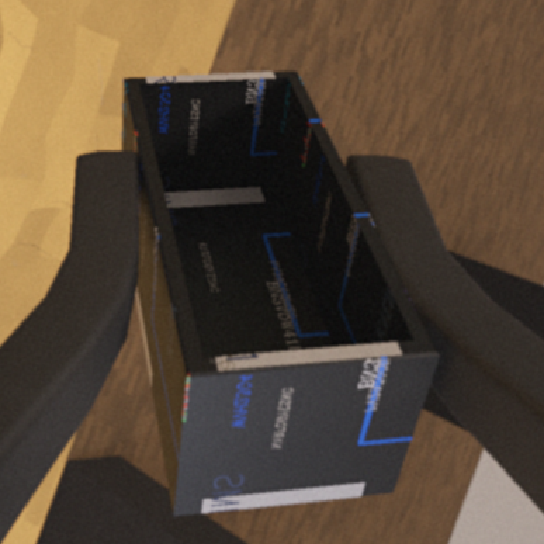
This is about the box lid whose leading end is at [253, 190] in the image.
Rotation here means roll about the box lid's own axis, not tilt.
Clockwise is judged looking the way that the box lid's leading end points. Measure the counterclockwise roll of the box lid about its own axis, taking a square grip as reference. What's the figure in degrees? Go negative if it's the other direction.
-7
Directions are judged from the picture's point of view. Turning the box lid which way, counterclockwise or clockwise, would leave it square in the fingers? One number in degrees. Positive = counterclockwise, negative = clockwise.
-7
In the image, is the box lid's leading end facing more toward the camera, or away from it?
toward
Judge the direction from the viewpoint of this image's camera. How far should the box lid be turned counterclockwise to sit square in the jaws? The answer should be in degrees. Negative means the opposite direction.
-7
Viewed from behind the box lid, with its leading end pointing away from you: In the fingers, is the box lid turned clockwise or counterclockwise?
clockwise
